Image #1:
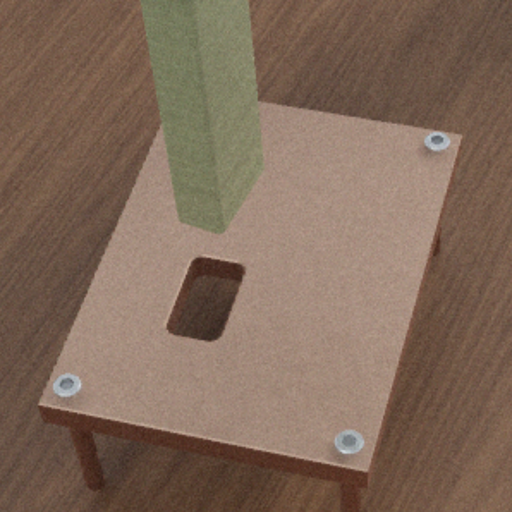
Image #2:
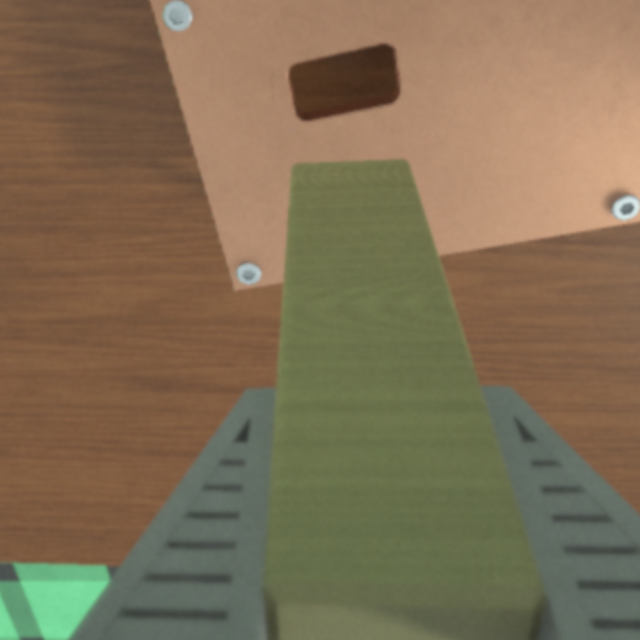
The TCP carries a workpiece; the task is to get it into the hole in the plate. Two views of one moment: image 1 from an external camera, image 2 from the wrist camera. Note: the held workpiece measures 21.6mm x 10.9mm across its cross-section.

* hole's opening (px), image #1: (205, 297)
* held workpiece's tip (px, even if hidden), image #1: (222, 196)
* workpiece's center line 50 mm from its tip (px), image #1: (197, 12)
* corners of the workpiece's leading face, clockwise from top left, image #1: (224, 160), (259, 171), (220, 233), (184, 222)
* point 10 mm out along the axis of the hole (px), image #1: (201, 270)
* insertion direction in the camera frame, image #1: [0.03, 0.56, 0.83]
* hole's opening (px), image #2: (344, 84)
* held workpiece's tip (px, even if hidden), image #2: (349, 186)
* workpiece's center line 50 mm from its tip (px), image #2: (366, 337)
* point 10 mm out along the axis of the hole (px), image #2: (345, 97)
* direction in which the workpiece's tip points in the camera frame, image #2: [0.07, -0.52, 0.85]
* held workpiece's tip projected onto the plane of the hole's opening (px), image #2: (342, 120)
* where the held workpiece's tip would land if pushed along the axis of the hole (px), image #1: (236, 309)
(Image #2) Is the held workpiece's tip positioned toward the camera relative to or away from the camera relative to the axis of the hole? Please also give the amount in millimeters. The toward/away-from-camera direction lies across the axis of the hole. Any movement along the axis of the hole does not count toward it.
away, 8.1 mm
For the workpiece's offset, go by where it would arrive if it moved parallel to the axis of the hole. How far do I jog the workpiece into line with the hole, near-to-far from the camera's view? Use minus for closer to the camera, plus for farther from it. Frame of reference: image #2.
-8.1 mm
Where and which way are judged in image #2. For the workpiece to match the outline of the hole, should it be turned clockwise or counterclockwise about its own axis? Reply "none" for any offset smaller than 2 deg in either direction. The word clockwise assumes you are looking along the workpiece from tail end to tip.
counterclockwise
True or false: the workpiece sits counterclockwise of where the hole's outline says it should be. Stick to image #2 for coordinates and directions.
False.
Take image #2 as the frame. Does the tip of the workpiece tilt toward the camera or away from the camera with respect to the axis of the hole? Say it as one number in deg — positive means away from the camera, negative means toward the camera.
1
